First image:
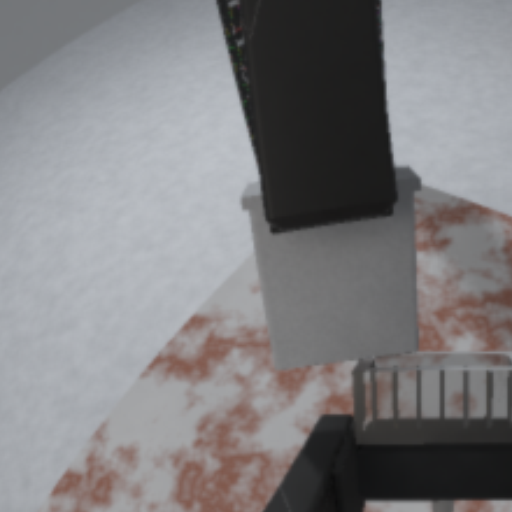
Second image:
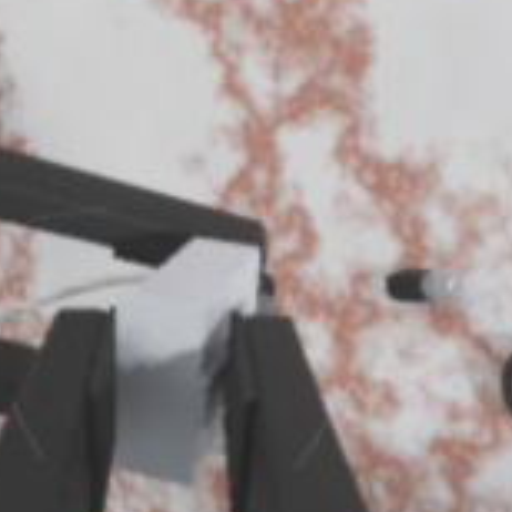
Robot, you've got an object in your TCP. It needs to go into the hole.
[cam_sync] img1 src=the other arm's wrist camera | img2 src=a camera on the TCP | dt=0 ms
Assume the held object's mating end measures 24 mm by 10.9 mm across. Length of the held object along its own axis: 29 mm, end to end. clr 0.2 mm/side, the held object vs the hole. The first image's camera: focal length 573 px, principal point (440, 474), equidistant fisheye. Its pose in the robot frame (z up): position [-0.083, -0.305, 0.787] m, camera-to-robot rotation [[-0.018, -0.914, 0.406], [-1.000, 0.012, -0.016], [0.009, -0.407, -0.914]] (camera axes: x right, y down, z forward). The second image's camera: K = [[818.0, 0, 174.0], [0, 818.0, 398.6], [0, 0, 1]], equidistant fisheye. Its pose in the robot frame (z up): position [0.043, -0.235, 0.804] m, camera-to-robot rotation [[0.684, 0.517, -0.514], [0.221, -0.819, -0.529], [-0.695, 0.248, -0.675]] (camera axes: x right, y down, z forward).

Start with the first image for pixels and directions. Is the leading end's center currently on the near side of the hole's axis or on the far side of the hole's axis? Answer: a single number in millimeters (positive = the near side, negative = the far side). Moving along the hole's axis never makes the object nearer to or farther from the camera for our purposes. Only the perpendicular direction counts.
2
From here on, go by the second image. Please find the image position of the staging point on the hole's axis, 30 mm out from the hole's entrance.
(212, 506)
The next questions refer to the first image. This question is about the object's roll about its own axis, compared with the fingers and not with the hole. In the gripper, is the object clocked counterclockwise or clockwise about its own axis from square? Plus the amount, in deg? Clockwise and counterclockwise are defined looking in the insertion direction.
Clockwise, 1°
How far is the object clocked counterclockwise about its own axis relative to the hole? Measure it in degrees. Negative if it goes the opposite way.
11
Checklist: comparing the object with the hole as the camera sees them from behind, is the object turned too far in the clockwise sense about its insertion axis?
No
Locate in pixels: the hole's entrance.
(442, 360)
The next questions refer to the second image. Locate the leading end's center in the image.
(220, 314)
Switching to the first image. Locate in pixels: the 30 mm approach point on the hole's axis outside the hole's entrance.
(441, 188)
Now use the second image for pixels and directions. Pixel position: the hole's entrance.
(212, 393)
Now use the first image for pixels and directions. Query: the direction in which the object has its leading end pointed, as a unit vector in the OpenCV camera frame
[0.01, 0.76, 0.65]
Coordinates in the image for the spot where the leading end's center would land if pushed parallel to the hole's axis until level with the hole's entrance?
(346, 365)
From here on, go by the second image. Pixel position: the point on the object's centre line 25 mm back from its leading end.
(167, 381)
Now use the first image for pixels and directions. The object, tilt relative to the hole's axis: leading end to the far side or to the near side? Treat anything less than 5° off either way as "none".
Far side
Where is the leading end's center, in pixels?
(345, 346)
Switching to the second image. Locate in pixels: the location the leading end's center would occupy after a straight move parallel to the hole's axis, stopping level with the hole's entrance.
(220, 305)
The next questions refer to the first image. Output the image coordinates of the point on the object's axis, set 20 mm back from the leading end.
(334, 234)
